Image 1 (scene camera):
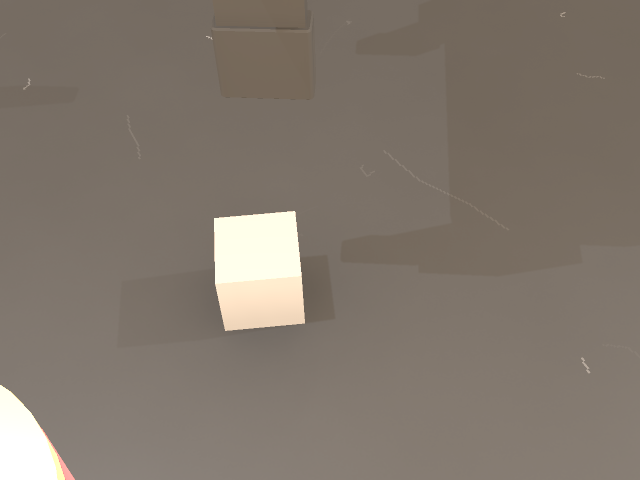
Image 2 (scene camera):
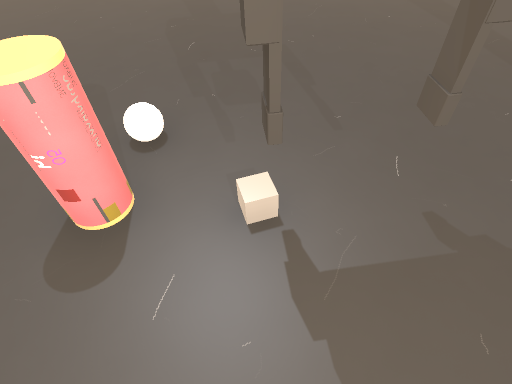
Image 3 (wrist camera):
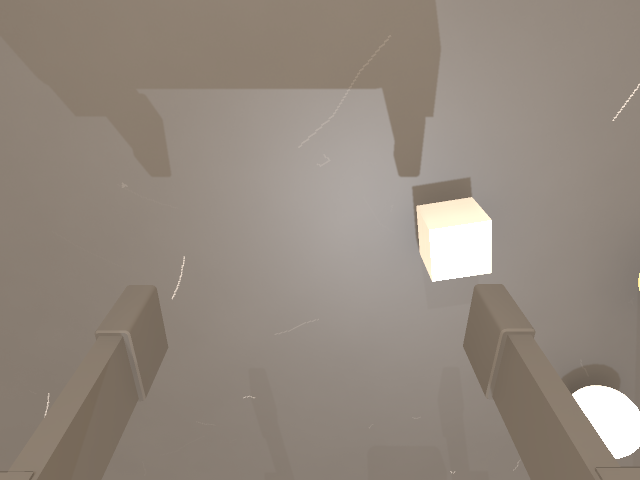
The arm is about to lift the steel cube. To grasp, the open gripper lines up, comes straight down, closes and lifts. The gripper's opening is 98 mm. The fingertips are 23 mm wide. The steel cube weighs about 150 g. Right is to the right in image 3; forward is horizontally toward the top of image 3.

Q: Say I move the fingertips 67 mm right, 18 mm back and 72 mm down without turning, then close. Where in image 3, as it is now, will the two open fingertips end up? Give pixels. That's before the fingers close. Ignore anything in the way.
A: [352, 256] and [552, 255]

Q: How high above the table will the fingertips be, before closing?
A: 12 mm

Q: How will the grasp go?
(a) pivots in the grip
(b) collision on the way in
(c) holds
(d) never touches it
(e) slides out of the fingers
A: c

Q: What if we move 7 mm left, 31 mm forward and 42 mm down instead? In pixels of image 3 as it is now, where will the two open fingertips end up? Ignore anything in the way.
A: [165, 181] and [428, 181]

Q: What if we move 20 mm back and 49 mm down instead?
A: [205, 286] and [426, 285]
